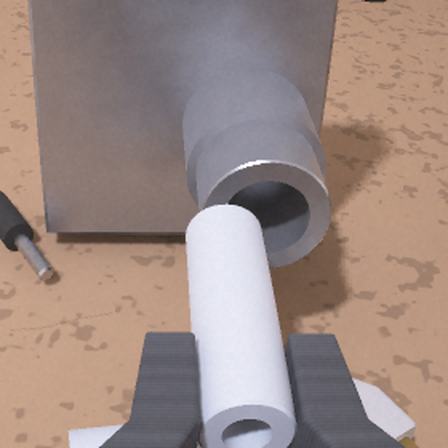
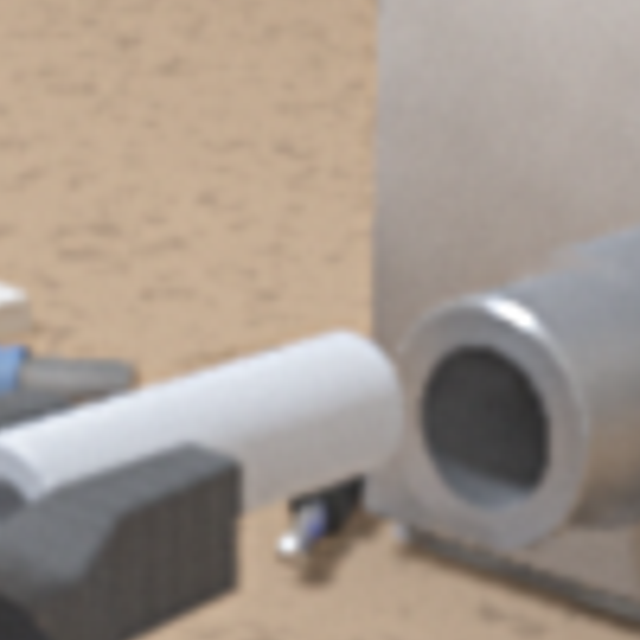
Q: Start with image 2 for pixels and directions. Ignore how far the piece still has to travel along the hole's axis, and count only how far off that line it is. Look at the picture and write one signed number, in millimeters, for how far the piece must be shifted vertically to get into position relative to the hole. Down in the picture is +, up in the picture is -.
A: +6.8 mm

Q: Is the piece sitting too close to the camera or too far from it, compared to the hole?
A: Too far
